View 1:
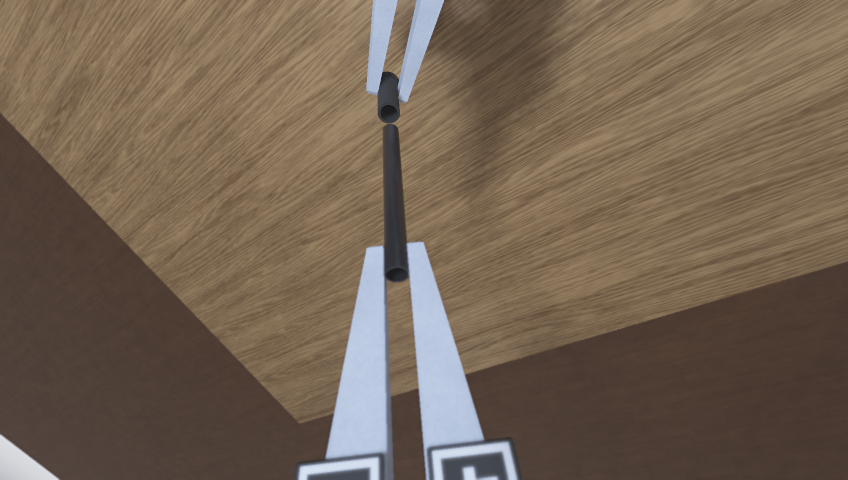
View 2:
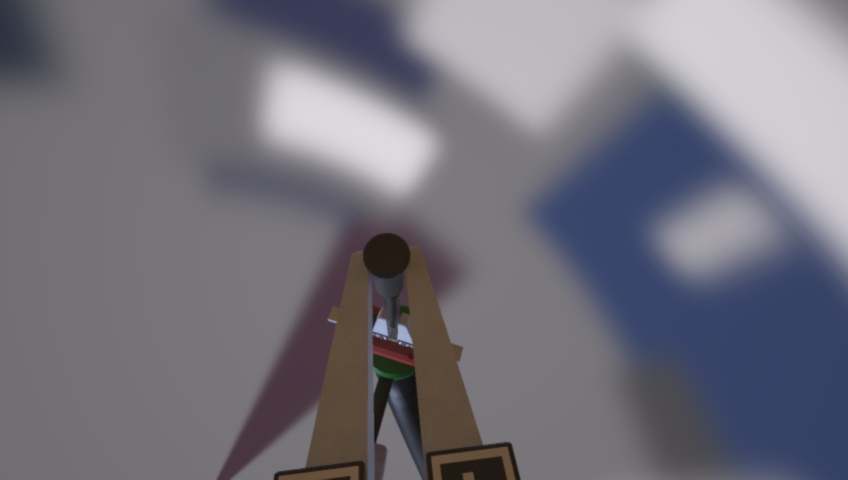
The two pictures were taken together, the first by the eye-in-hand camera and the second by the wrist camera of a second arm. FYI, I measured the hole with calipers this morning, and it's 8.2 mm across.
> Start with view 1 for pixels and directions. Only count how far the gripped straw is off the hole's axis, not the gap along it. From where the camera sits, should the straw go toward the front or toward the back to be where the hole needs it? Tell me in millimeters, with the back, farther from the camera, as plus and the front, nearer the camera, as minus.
-1.4 mm
